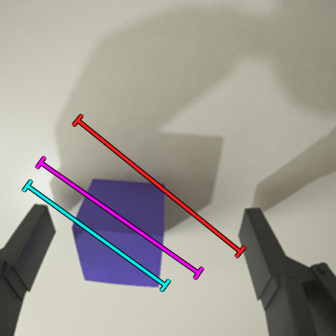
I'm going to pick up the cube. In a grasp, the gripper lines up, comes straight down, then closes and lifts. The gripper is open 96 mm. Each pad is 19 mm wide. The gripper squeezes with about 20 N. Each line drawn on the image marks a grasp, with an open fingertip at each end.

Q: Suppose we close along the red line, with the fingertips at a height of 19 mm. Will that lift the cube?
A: No.
